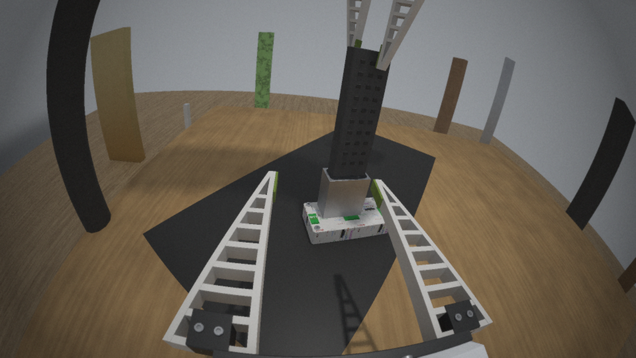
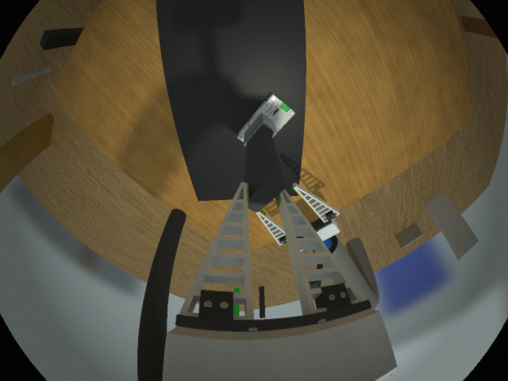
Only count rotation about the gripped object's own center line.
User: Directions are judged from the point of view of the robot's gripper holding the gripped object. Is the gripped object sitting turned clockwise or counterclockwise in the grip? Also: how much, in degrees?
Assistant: 30° clockwise
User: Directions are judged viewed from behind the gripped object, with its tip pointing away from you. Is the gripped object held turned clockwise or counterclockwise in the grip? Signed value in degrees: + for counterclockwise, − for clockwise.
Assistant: -30
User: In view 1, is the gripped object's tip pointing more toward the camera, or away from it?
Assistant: Away
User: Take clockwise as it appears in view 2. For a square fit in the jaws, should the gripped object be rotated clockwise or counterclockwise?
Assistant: Counterclockwise
